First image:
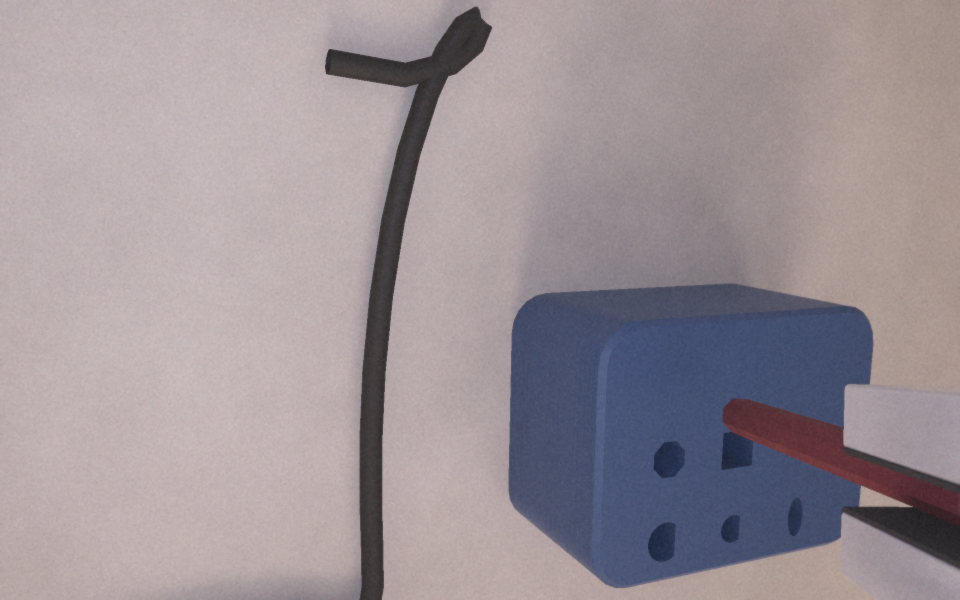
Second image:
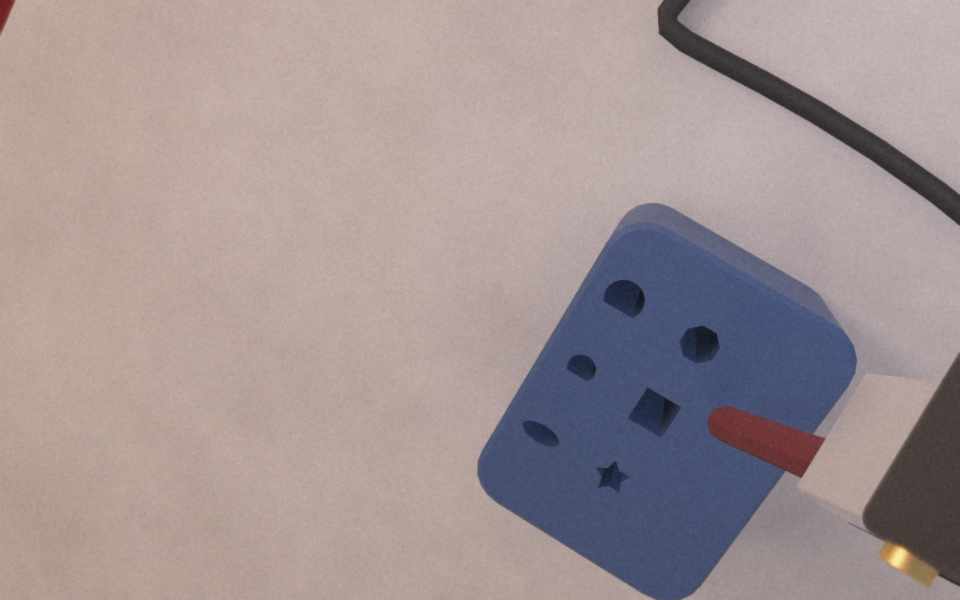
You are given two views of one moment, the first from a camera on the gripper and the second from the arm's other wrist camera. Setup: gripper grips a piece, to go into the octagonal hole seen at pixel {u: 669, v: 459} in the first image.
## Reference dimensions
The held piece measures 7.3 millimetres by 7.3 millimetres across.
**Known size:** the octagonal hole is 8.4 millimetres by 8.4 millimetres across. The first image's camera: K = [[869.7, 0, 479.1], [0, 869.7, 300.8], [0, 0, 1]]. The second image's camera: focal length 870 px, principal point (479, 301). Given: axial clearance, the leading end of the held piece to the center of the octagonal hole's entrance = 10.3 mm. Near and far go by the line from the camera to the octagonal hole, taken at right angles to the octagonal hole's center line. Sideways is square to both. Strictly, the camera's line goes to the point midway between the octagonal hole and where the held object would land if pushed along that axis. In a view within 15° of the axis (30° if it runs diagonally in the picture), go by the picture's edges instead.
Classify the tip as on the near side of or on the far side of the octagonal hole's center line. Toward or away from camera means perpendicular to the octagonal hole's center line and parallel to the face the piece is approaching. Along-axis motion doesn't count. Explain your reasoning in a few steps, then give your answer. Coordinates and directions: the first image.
The first image: tip at (738, 415), octagonal hole at (669, 459)
The second image: tip at (724, 423), octagonal hole at (699, 344)
Let g be the gap along the axis, d the offset away from the first image's camera, and s the offset downward in the first image
s ≈ -15.4 mm
In the first image it looks 8.9 mm out along the axis: 0.65 g + 0.76 d + 0.04 s = 8.9
In the second image it looks 4.6 mm across the axis (right is positive): -0.86 d - 0.5 s = 4.6
Solving: g = 10.4 mm, d = 3.6 mm
So: far side
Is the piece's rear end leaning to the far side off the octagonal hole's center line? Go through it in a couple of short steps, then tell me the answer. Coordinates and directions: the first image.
If it were straight, the piece would be seen about 44° from end-on
It's seen about 22° from end-on
Its rear end leans 44 - 22 = 22° to the near side, so its tip points to the far side
So: no
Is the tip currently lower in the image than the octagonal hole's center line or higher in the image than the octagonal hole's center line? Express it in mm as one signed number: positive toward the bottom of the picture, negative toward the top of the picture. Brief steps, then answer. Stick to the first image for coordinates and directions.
Tip at (738, 415), octagonal hole at (669, 459)
Gap along the axis ≈ 10.3 mm
Pushed straight in, it lands at (708, 403)
Its miss has a component of 67.4 px toward the top of the picture
Scale that way ≈ 4.38 px/mm
Offset = 67.4 / 4.38 = 15.4 mm
So: -15.4
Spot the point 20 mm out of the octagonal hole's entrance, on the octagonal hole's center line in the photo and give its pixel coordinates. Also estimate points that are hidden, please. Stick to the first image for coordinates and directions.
(727, 490)
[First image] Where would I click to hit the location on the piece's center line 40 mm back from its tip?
(824, 445)
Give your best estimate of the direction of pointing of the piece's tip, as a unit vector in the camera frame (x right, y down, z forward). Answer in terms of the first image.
[-0.07, 0.00, 1.00]
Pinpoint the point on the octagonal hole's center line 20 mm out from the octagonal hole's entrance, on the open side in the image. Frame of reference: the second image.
(700, 369)
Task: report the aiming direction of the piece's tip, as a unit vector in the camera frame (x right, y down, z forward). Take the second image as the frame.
[-0.07, 0.00, 1.00]
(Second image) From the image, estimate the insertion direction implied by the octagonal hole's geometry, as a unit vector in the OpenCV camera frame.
[0.23, -0.21, 0.95]
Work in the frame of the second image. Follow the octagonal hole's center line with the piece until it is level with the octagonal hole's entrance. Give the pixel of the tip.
(722, 407)
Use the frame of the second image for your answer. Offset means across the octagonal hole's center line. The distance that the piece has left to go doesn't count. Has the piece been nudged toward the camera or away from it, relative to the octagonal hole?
Away from it
